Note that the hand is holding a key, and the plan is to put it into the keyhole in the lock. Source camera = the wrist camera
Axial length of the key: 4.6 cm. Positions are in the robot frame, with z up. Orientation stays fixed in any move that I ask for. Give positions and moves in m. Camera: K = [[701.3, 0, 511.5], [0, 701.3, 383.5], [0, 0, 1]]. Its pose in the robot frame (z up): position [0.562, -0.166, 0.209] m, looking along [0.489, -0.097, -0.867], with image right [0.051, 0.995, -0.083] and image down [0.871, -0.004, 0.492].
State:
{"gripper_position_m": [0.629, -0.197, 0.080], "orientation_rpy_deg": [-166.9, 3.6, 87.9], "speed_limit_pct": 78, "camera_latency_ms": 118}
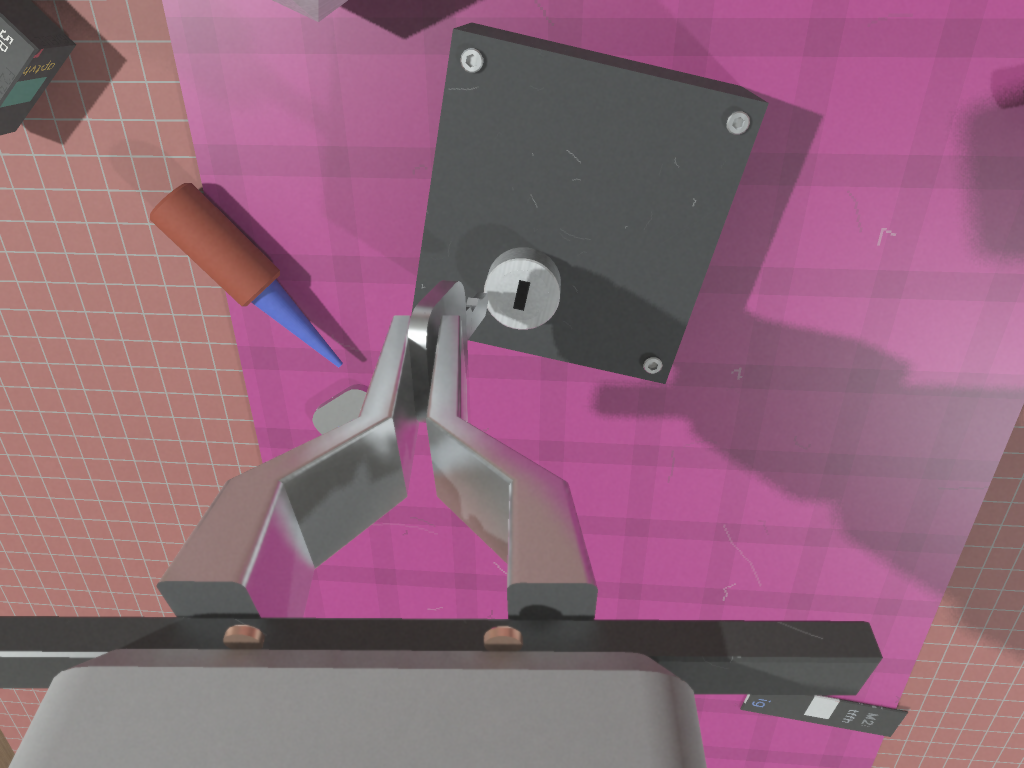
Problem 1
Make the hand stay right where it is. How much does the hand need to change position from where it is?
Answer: [0.000, 0.000, 0.000]
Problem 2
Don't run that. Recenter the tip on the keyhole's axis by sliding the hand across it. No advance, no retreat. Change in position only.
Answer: [0.001, 0.010, 0.000]
